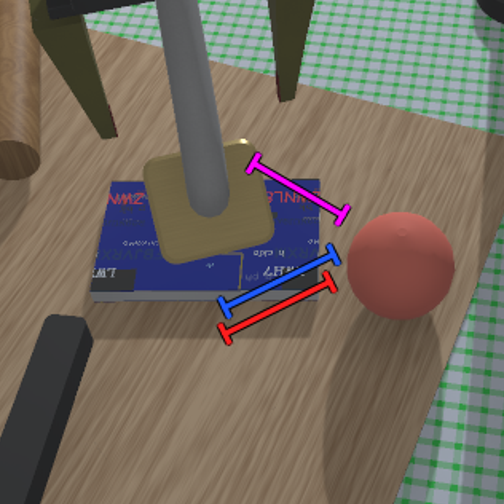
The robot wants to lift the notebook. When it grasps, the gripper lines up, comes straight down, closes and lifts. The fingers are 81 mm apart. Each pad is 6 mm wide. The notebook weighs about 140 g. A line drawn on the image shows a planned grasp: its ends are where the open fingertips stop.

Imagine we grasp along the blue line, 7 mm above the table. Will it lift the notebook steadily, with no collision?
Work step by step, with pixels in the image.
Open fingertips: [224, 307] and [333, 254]
Way in: clear.
The fingers overlap it by 6 mm from their tips.
They meet a corner or a slope.
That's too steep for friction to hold.
Answer: No.
